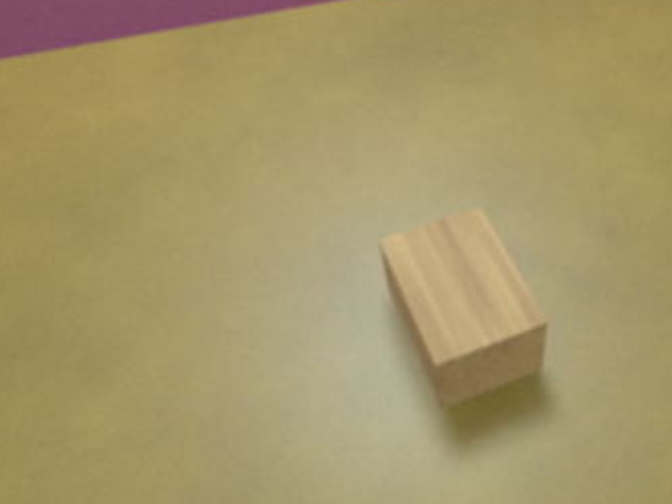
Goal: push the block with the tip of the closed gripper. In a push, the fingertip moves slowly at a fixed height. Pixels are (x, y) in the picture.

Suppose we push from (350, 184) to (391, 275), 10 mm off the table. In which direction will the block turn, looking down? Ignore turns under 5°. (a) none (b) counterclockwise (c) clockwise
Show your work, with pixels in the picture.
In the picture, it goes mostly down.
The center of mass is at (460, 304).
The push's line passes left of the center of mass.
Pushing down, left of the center of mass, turns it counterclockwise.
Answer: b
